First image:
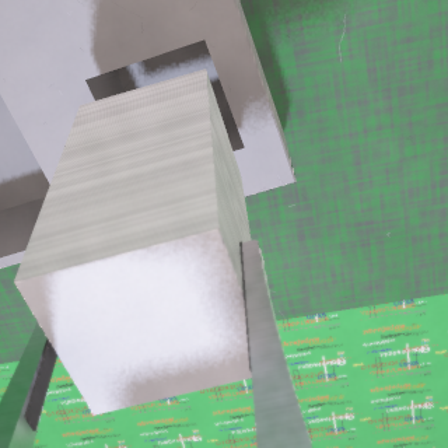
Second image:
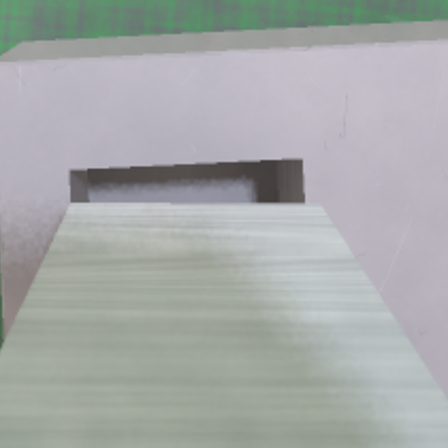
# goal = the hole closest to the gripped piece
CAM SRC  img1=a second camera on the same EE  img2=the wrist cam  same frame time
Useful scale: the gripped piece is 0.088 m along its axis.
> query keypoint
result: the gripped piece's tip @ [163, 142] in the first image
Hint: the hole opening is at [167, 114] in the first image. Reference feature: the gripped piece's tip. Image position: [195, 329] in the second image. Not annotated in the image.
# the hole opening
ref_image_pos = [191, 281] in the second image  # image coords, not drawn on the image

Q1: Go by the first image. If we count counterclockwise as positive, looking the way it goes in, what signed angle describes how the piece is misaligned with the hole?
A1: -3°

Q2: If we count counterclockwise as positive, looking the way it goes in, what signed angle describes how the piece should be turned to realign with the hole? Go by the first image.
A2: 3°

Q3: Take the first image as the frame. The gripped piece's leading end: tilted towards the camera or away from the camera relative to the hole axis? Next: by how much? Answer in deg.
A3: 1° towards

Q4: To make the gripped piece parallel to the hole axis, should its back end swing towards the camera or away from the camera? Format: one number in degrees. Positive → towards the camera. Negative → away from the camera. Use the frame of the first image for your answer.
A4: +1

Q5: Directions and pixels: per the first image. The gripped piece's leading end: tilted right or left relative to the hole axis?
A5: left

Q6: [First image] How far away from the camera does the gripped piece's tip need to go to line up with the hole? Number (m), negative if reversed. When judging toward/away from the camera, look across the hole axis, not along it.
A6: +0.0002

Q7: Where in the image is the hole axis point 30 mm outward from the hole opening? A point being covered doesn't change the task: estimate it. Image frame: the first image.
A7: [161, 151]

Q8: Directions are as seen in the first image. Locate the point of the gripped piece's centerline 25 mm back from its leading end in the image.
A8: [161, 179]

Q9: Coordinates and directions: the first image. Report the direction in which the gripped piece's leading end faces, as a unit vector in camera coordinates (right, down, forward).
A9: [-0.04, -0.45, 0.89]

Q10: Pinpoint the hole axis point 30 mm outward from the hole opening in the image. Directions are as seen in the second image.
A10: [199, 344]

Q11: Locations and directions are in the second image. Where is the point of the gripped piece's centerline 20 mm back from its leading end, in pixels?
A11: [198, 378]

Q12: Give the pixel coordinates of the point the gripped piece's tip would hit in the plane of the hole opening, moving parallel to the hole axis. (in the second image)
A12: [190, 282]

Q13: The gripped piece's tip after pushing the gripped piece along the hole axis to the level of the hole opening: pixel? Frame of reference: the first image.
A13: [167, 114]

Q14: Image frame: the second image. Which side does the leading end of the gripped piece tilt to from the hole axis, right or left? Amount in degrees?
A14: 1° right
